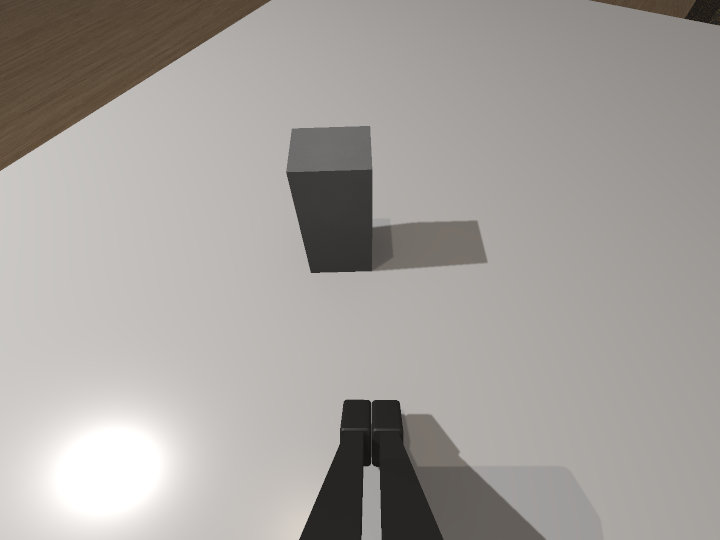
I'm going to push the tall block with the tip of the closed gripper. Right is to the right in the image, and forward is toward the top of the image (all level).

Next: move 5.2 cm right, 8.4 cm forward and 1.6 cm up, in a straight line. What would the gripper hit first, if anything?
Nothing

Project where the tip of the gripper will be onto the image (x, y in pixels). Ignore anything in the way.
(491, 198)

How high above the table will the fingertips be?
2.7 cm

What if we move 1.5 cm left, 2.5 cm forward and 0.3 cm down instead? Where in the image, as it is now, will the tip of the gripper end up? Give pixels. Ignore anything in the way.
(330, 349)

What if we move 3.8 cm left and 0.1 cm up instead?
(259, 416)

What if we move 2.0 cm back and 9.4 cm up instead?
(375, 414)

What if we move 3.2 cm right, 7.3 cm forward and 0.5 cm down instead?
(440, 250)
